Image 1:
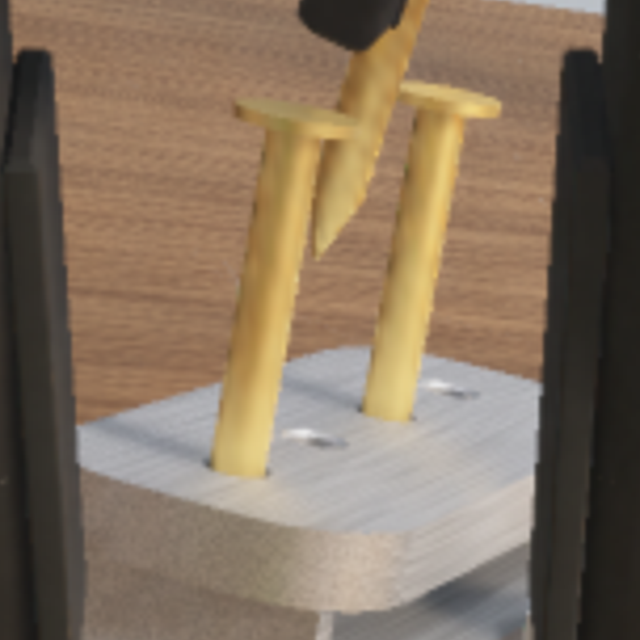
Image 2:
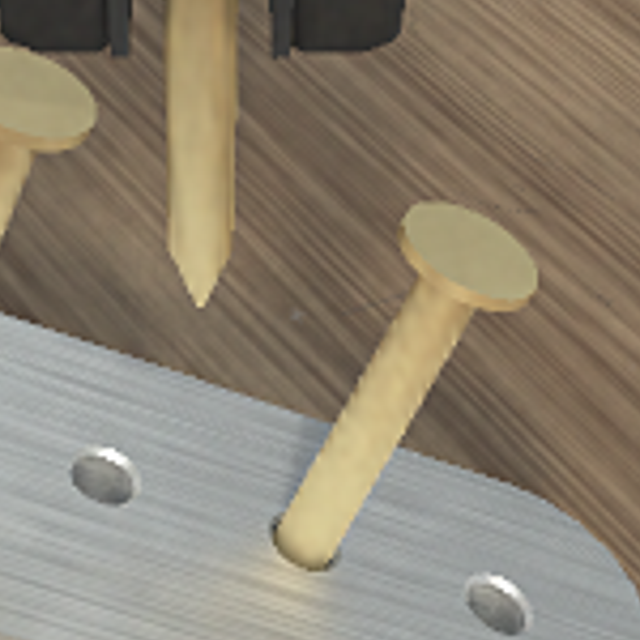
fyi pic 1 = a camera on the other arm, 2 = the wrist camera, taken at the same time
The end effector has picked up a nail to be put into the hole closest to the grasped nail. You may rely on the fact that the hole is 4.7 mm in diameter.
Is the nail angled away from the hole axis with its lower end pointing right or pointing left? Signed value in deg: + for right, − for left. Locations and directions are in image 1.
-6.7

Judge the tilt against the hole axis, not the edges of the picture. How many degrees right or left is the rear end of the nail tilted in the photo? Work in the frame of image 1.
6.7° right.

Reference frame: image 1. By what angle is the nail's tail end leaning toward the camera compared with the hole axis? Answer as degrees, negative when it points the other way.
24.6

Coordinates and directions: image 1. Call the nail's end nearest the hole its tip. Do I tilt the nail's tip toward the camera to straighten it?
Yes.

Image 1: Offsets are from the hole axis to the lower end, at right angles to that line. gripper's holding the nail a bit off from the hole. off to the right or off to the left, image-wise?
to the left

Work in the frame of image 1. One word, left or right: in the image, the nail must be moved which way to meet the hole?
right

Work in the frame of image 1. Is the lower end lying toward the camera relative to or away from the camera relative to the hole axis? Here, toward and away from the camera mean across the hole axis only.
Away

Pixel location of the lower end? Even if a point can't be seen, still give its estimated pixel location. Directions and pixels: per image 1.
[315, 256]

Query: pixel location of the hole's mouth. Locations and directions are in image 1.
[315, 438]

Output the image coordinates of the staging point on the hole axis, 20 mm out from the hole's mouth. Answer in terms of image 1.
[358, 197]

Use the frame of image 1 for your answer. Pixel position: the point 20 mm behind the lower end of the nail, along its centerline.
[382, 50]

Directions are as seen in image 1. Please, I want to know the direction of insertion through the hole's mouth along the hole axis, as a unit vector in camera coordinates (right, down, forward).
[-0.17, 0.94, 0.28]

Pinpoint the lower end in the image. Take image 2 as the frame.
[200, 303]

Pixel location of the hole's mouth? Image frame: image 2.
[104, 475]

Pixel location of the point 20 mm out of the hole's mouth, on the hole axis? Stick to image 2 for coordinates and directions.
[208, 262]

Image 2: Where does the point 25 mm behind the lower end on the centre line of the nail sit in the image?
[200, 41]

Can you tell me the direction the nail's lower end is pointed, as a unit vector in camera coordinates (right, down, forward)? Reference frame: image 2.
[0.00, 0.73, 0.68]

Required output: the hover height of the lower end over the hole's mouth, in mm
14.3 mm

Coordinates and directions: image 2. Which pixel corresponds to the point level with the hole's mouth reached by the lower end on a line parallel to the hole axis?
[129, 450]

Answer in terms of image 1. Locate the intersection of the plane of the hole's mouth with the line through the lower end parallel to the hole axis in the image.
[286, 426]

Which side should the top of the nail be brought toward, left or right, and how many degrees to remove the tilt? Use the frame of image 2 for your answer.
Right, 15.9°

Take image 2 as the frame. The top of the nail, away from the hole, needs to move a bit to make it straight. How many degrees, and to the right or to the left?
15.9° to the right

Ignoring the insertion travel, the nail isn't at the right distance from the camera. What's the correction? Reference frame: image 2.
Bring it closer to the camera.
